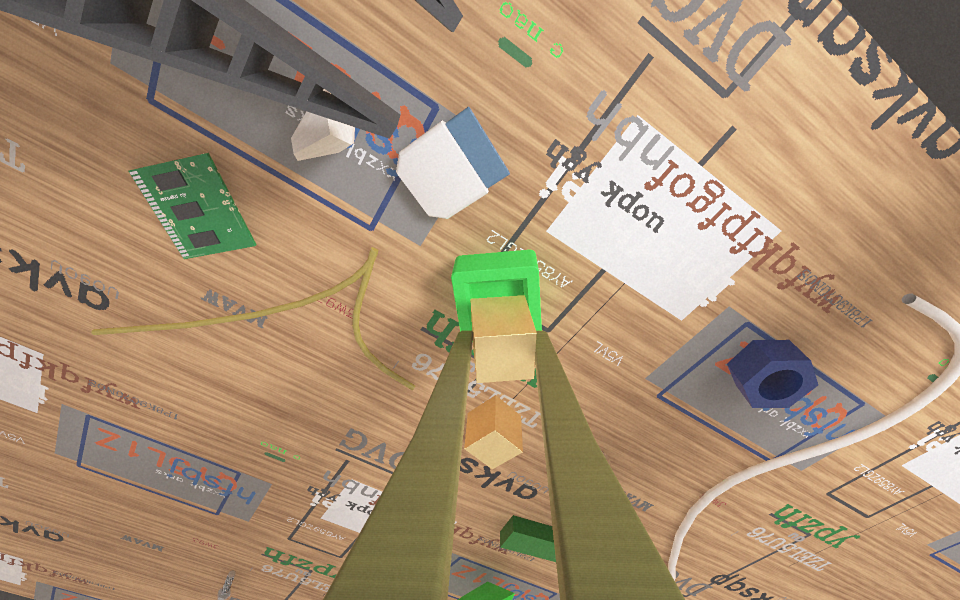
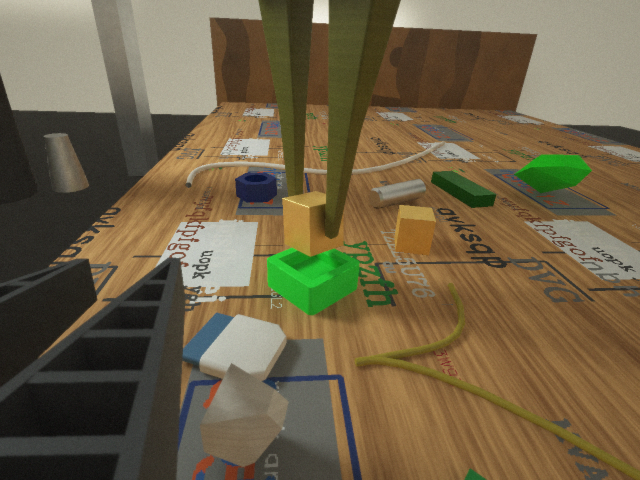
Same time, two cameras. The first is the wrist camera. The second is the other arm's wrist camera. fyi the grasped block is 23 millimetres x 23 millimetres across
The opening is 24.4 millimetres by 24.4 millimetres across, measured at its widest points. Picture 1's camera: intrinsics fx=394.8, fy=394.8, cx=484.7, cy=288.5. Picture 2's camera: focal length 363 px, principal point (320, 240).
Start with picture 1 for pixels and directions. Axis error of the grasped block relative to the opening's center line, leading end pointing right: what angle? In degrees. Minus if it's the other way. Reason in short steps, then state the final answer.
Leading end at (497, 318)
20 mm back along its center line: (503, 348)
If it were straight, that would be at (497, 347)
The difference has a component of 6.0 px right
At about 2.54 px/mm, that's 6.0 / 2.54 = 2.4 mm
Its tail end leans asin(2.4 / 20) = 7° that way, so its leading end points left
So: -7
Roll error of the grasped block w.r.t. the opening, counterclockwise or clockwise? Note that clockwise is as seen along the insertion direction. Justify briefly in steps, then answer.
Across its leading end, its midline runs from (471, 320) to (523, 317)
Matched to the opening, that would run from (471, 322) to (523, 315)
So it's rolled about 5° clockwise
So: Clockwise
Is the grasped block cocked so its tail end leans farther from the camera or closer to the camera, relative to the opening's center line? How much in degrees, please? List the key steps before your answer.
If it were straight, the grasped block would be seen about 34° from end-on
It's seen about 36° from end-on
Its tail end leans 36 - 34 = 2° farther from the camera, so its leading end points closer to the camera
So: Farther, 2°
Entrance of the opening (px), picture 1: (498, 307)
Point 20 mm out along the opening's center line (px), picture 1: (497, 332)
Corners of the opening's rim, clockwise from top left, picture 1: (468, 286), (523, 281), (526, 327), (475, 330)
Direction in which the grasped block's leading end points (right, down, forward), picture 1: [-0.08, -0.52, 0.85]
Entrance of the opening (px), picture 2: (313, 260)
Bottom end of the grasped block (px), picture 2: (313, 244)
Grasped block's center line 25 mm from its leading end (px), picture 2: (312, 200)
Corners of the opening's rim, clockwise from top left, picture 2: (282, 259), (314, 245), (343, 261), (312, 277)
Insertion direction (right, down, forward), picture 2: [-0.04, 0.88, 0.47]
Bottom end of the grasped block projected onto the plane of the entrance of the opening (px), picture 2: (313, 260)
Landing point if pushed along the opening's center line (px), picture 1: (498, 306)
